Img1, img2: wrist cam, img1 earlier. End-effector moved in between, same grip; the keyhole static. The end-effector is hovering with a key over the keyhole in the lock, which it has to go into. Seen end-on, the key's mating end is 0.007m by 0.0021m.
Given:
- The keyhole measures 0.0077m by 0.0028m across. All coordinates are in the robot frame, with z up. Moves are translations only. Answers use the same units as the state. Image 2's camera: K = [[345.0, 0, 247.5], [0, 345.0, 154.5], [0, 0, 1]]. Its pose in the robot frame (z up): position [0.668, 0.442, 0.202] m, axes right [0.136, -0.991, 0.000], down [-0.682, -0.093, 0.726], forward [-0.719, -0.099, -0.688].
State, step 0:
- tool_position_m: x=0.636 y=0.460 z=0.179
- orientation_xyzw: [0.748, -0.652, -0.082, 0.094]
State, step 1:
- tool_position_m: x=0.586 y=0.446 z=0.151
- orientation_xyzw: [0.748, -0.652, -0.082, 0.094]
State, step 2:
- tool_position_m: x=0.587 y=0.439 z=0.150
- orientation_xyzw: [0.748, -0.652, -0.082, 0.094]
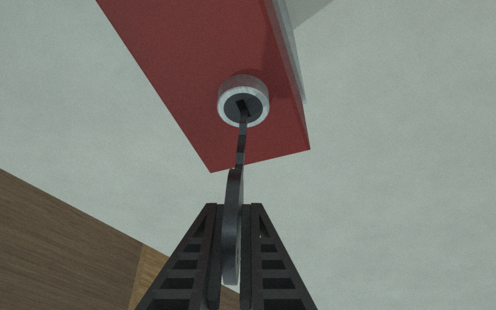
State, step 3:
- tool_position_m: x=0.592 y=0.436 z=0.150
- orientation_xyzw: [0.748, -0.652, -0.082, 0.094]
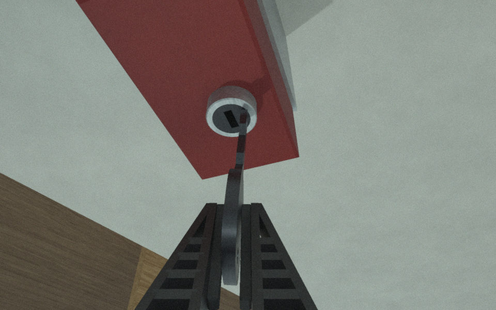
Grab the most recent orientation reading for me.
[0.748, -0.652, -0.082, 0.094]
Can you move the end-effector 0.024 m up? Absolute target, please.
x=0.592 y=0.436 z=0.174
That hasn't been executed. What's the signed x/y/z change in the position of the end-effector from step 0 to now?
x=-0.044 y=-0.024 z=-0.029
